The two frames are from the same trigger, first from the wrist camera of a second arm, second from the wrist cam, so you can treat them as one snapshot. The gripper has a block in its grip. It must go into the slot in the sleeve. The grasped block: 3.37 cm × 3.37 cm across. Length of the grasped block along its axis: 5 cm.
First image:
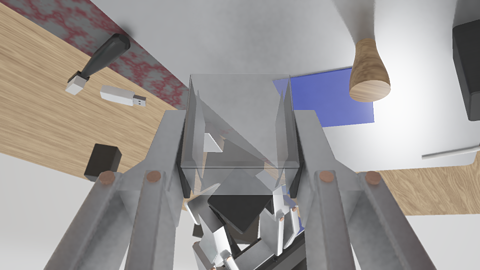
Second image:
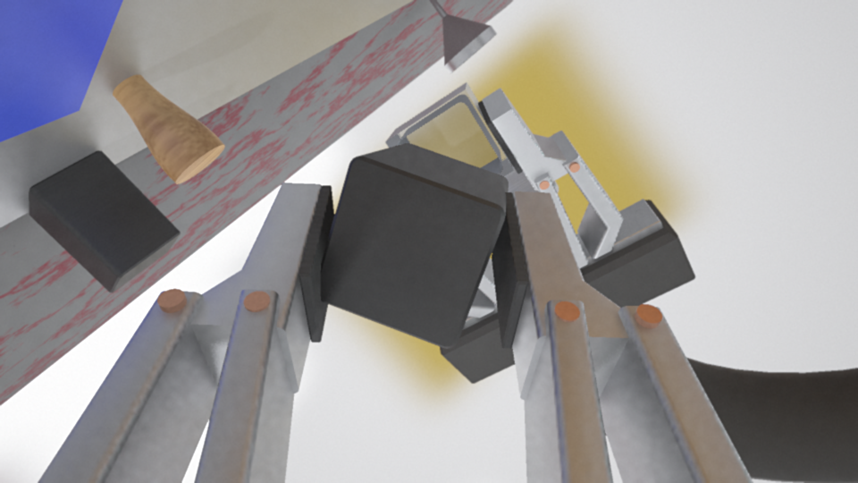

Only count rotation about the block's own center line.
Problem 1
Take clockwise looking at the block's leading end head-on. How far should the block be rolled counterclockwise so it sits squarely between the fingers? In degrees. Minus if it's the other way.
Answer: -16

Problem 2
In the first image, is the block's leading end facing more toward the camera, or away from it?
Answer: toward

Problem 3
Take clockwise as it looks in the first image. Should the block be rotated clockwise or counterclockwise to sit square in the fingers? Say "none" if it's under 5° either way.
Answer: clockwise
